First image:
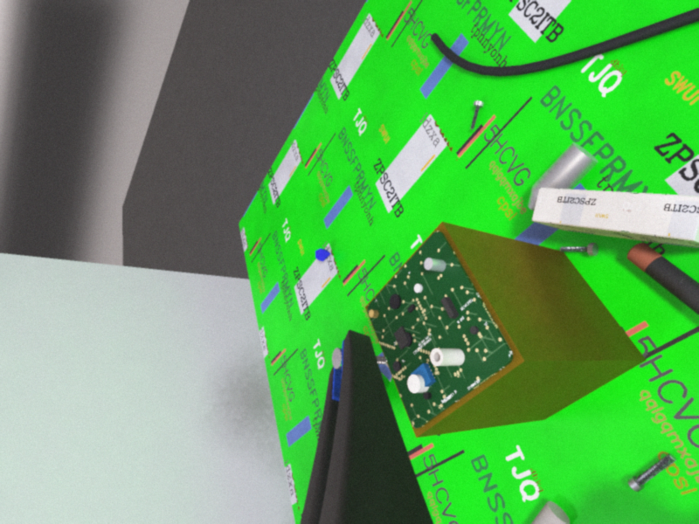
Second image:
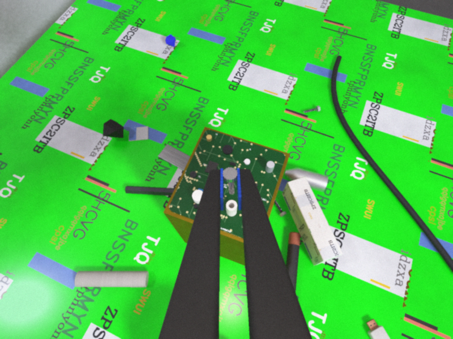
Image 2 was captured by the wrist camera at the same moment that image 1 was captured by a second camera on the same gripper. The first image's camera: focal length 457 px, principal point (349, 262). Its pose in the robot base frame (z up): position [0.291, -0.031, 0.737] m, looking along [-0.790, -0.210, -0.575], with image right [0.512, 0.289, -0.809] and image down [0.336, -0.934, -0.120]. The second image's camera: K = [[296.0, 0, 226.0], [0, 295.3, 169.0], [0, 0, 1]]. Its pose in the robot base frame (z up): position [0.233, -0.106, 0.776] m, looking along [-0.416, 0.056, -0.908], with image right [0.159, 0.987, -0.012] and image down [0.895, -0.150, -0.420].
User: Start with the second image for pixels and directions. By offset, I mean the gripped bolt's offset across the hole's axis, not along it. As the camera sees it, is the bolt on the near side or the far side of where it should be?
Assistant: the near side
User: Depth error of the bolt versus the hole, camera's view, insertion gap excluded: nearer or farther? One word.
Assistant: nearer
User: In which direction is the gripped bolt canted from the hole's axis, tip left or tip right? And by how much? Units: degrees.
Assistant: 2.7° right
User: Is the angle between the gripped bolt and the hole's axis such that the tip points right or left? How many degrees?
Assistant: 2.7° right
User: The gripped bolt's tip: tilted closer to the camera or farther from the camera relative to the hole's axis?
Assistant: closer
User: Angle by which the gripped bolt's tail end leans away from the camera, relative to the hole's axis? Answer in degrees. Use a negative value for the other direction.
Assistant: 6.8
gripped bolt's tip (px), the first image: (384, 360)
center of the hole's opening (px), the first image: (436, 357)
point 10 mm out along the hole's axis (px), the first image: (418, 357)
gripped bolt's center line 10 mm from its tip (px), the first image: (361, 359)
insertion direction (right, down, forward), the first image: [0.81, 0.12, 0.58]
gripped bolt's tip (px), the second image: (231, 192)
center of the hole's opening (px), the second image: (231, 205)
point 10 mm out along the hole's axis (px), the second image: (231, 200)
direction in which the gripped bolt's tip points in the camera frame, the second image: [0.06, 0.52, 0.85]
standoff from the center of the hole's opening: 28.6 mm
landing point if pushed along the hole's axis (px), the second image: (231, 208)
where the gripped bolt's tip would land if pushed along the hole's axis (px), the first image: (439, 360)
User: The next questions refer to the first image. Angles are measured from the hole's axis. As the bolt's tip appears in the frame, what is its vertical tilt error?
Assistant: Tip tilted down
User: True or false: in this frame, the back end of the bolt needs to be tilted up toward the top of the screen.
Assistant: False
